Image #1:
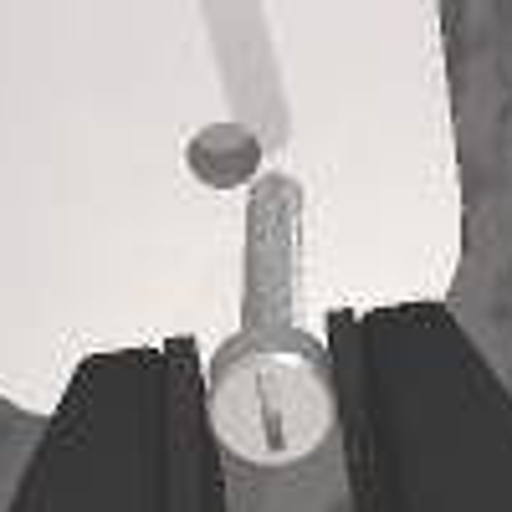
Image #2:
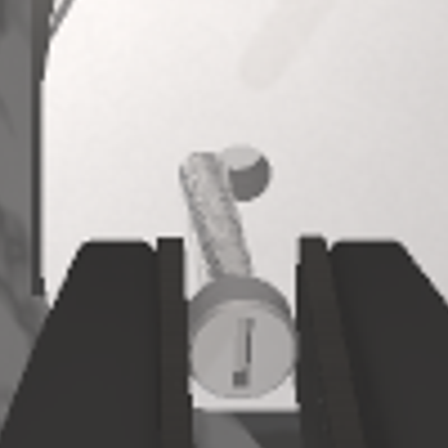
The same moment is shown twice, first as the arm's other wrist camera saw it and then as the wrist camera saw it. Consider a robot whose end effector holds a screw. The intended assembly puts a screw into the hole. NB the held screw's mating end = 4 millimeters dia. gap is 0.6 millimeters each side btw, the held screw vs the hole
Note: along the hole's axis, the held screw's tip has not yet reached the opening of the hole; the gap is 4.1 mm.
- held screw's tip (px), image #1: (275, 196)
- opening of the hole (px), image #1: (224, 155)
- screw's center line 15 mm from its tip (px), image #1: (273, 297)
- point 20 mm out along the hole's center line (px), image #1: (233, 282)
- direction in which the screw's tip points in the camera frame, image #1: [0.03, -0.35, 0.93]
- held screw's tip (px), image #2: (203, 173)
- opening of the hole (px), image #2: (239, 173)
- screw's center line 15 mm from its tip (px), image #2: (221, 256)
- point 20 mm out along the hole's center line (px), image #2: (252, 285)
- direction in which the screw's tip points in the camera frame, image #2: [-0.08, -0.31, 0.95]
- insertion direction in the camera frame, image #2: [-0.02, -0.32, 0.95]
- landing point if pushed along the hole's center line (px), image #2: (201, 152)
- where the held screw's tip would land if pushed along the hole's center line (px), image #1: (272, 172)
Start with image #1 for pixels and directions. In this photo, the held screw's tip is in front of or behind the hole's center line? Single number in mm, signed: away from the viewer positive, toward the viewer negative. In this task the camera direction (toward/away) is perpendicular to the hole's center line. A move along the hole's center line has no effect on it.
+1.7
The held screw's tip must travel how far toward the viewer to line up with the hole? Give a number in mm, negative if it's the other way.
+1.7
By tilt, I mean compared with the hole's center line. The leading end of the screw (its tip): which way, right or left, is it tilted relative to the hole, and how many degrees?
Right, 3°
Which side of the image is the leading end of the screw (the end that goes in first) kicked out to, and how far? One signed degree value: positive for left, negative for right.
-3°
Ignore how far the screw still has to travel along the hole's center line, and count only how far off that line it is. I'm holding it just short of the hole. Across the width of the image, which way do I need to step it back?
To the left.
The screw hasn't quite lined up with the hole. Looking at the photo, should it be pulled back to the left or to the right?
It should be pulled back to the left.
